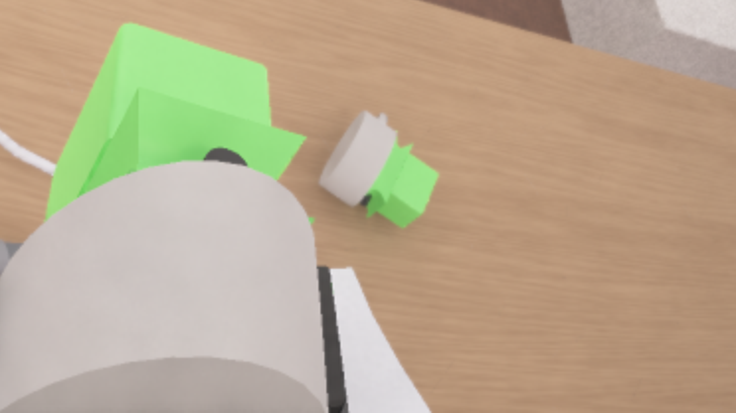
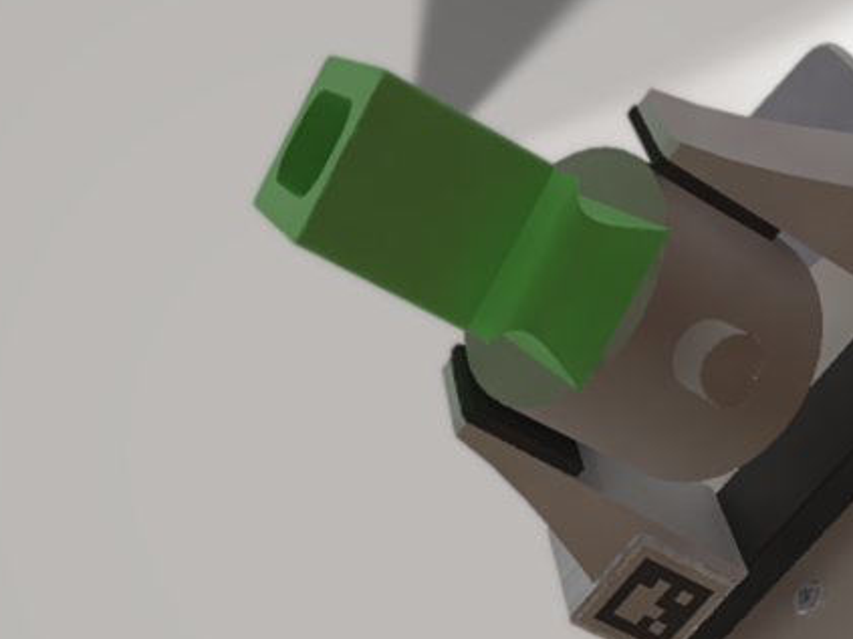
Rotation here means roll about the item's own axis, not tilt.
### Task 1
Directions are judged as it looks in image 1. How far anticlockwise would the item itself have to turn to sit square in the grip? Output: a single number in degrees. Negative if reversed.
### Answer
19
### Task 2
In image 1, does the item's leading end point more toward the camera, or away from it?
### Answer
Away
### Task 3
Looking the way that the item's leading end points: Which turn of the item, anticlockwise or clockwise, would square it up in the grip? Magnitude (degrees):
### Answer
19° anticlockwise
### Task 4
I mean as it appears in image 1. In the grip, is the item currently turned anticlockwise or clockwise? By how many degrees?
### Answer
19° clockwise
